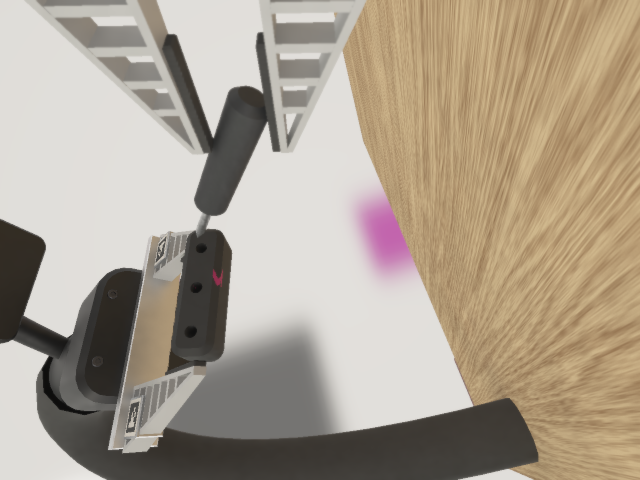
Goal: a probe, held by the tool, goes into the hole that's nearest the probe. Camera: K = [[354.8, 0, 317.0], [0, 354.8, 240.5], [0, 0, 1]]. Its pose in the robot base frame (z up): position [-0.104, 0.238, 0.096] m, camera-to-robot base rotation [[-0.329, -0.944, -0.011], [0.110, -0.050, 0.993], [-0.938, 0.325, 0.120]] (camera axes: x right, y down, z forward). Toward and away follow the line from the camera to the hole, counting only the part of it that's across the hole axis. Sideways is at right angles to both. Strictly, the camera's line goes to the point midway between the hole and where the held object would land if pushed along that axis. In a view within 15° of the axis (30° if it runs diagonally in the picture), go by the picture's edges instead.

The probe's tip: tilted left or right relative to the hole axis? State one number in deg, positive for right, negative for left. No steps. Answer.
-25
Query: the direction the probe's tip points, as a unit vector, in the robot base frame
[-0.33, 0.67, 0.67]
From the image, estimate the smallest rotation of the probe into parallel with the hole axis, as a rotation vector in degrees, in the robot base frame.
[-25, -13, 0]
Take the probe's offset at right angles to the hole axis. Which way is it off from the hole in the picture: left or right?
Right
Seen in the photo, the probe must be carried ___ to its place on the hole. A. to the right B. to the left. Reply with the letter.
B
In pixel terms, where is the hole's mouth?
(201, 248)
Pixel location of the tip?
(197, 237)
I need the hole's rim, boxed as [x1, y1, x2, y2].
[195, 243, 207, 253]
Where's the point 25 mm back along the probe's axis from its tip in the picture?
(212, 199)
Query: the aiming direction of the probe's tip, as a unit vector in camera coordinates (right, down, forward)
[-0.45, 0.49, 0.75]
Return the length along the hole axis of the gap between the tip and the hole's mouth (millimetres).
8
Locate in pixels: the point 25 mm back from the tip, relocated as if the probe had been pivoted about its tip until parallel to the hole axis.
(173, 201)
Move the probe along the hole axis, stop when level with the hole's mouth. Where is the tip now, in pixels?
(204, 246)
